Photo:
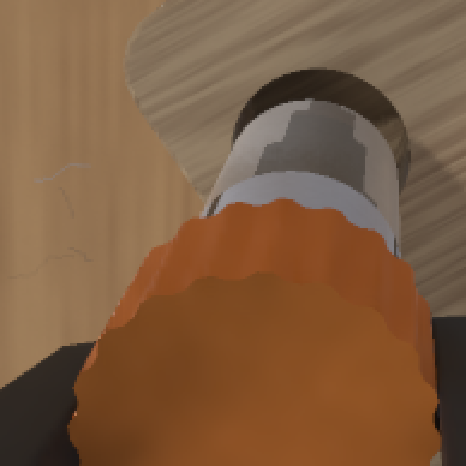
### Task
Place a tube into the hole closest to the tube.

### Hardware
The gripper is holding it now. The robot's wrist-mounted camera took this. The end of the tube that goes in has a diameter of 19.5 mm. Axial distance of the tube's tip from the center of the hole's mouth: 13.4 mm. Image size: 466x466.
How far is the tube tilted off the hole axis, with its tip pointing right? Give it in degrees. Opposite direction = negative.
0
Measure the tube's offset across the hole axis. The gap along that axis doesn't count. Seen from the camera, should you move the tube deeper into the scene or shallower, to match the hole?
Deeper
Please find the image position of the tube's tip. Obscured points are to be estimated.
[313, 179]
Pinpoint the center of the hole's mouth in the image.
[321, 155]
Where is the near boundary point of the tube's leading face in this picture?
[328, 108]
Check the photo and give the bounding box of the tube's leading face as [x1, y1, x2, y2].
[236, 106, 389, 248]
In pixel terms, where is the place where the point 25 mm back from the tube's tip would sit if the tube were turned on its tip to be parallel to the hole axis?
[296, 264]
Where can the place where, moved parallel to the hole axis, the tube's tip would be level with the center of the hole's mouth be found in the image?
[320, 146]
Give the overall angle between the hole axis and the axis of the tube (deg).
0
